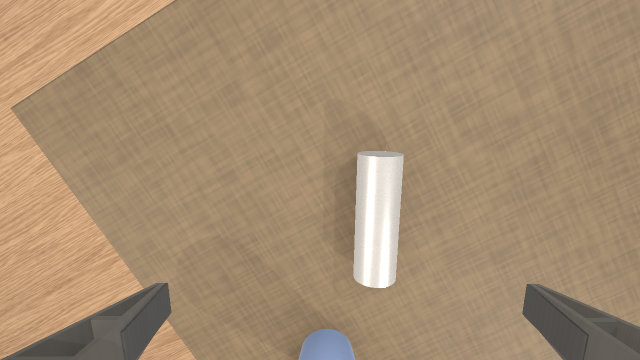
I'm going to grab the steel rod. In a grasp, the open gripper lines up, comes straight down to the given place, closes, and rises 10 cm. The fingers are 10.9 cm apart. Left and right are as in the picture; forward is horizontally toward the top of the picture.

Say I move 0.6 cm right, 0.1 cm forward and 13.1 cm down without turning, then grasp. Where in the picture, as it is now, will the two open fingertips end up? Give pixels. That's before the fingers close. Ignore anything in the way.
(265, 190) and (419, 190)

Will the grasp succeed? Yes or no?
No

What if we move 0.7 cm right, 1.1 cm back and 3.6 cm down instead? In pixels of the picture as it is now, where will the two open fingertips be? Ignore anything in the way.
(229, 272) and (486, 272)

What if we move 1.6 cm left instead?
(117, 297) and (469, 298)

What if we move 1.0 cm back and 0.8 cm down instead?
(184, 309) and (505, 310)

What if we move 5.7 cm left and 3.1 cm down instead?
(69, 252) and (334, 252)
